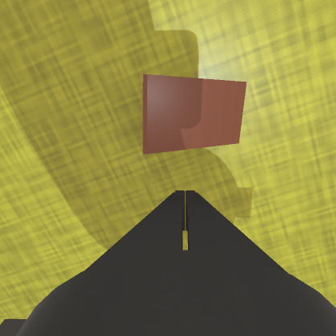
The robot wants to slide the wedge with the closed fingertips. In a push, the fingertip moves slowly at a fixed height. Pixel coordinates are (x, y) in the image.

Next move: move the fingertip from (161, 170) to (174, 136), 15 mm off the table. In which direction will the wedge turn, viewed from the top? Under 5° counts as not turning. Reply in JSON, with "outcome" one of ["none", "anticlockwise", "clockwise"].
{"outcome": "none"}
